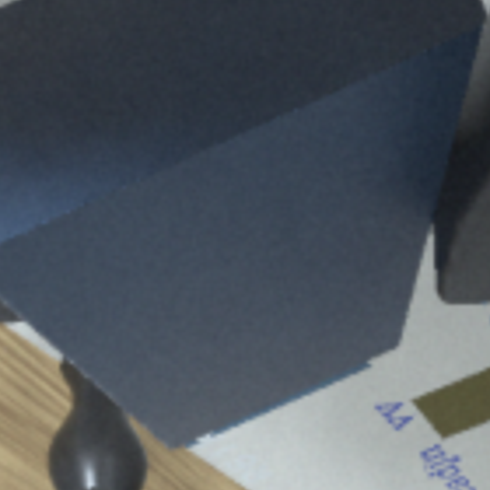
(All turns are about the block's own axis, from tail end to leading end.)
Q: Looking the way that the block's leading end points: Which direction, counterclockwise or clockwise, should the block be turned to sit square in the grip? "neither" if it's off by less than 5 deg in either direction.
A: Clockwise
